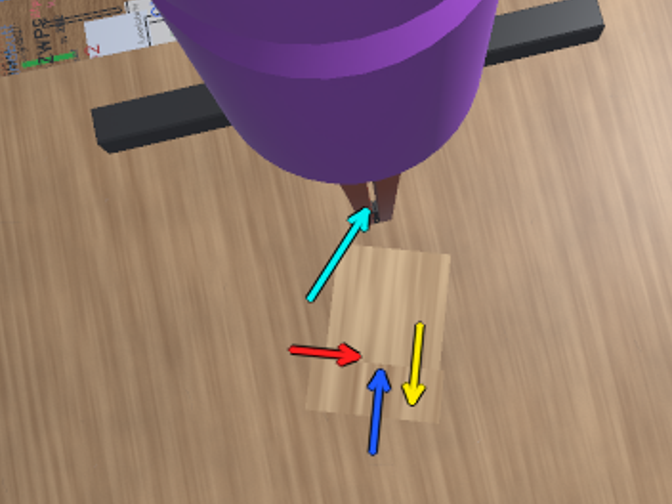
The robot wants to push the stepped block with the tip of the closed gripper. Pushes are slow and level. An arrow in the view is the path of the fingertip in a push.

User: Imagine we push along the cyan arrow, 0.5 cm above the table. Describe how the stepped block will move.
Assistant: It slides, and turns clockwise by about 10° (seen from above).
